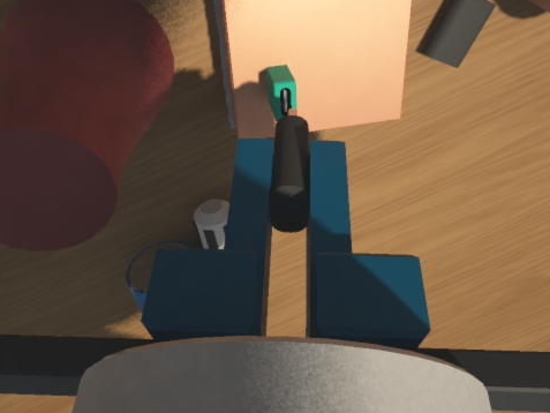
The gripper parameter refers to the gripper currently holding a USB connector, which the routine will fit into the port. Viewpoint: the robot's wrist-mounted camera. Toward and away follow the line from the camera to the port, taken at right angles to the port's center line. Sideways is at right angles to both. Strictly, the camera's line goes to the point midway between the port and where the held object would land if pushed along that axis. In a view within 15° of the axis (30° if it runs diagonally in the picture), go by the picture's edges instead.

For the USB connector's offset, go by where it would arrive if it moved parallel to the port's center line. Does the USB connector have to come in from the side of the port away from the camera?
Yes
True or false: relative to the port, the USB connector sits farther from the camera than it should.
True
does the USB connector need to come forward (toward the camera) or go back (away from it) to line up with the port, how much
forward, 1.0 mm
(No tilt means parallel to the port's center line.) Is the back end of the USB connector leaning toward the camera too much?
No
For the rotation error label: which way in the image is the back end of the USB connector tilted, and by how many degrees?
Left, 16°
